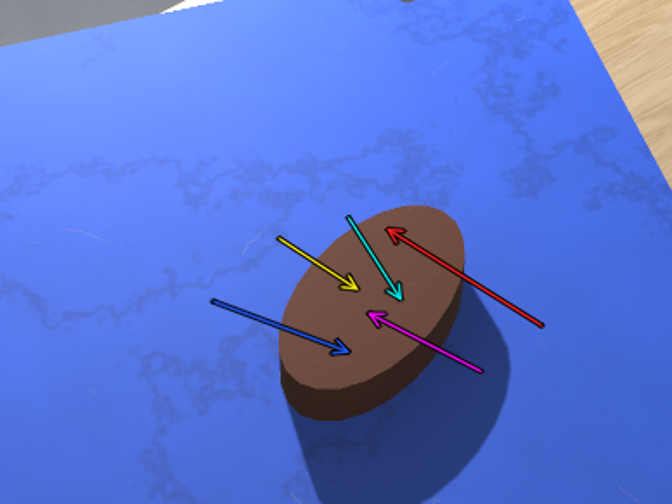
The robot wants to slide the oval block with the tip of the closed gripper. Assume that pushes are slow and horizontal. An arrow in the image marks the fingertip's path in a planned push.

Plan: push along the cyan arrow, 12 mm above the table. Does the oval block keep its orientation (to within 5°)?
No.
